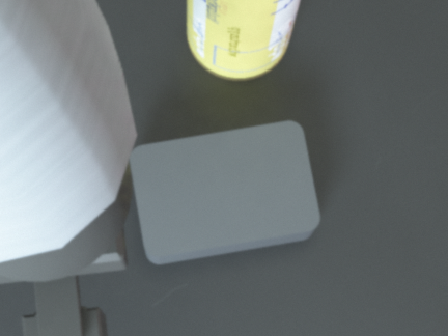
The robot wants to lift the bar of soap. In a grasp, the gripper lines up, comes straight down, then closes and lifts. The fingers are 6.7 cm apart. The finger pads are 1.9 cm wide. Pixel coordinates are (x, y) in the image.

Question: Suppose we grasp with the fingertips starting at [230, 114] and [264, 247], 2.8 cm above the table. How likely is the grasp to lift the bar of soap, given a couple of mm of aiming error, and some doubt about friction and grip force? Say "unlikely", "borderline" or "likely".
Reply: unlikely
